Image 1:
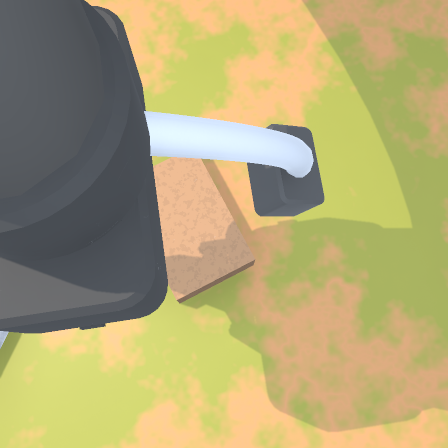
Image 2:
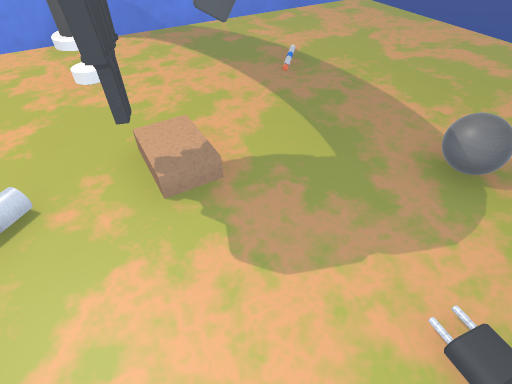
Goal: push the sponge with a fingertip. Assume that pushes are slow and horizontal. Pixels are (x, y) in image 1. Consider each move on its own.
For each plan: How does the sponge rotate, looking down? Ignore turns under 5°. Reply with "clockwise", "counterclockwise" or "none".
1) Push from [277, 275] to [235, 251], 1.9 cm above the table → none
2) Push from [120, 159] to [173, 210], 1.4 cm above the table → none
